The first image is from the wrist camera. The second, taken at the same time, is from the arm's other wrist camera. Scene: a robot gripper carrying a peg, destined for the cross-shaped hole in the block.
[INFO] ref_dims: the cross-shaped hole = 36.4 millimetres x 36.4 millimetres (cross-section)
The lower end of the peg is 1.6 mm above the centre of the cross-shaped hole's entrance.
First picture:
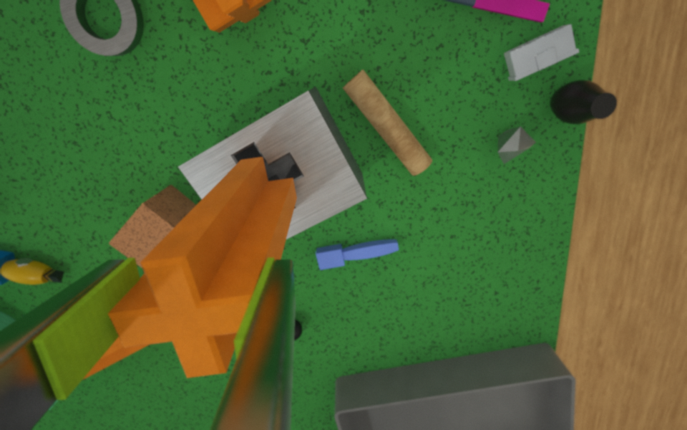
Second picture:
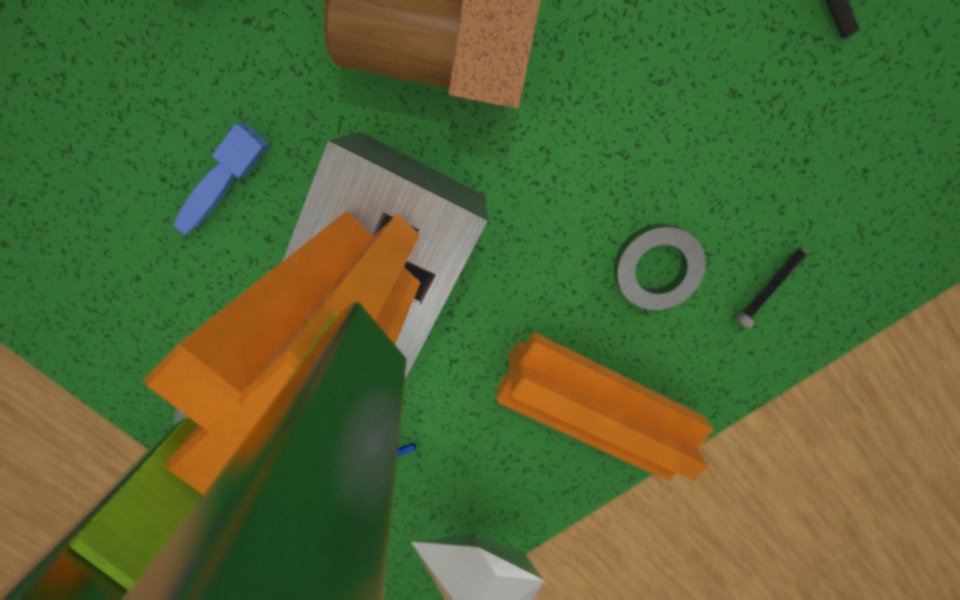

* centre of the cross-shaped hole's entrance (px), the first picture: (264, 182)
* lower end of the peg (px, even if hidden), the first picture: (260, 192)
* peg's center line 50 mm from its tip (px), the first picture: (235, 235)
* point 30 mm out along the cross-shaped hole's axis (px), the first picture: (249, 203)
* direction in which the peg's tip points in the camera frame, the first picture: [-0.03, -0.38, 0.92]
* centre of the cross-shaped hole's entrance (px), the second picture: (379, 267)
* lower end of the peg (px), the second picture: (375, 256)
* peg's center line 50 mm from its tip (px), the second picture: (332, 314)
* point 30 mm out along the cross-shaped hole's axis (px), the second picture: (361, 298)
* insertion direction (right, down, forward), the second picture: [0.00, -0.37, 0.93]
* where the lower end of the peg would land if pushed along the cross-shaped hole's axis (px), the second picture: (375, 254)
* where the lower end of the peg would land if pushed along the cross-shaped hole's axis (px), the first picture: (261, 191)
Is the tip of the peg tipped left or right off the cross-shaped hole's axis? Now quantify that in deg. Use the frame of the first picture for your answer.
left, 2 degrees
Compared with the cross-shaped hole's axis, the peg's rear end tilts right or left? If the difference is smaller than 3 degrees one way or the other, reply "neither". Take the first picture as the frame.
neither
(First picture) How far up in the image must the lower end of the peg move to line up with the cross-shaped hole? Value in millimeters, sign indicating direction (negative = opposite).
4.6
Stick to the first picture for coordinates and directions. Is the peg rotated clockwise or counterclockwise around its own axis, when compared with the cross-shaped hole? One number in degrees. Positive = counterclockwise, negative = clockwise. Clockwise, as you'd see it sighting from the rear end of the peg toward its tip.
-21
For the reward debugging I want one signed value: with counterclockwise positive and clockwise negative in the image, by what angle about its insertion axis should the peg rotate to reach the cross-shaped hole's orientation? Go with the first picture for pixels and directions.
21°
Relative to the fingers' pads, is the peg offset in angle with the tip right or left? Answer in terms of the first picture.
left
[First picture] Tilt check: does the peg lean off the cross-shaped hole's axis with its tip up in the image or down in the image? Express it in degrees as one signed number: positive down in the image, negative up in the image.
0
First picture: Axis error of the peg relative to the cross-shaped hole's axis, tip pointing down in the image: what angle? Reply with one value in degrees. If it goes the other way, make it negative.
0
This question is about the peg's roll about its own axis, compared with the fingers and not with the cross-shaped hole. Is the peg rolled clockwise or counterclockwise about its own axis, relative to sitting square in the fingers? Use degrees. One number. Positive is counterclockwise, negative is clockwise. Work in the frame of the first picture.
8
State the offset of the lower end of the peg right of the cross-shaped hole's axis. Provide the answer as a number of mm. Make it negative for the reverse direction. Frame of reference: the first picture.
-1.9
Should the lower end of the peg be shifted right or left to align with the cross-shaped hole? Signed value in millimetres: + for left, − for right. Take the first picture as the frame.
-1.9
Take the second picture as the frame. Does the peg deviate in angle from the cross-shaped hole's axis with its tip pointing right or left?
right
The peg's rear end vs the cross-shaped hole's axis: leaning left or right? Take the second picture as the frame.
left
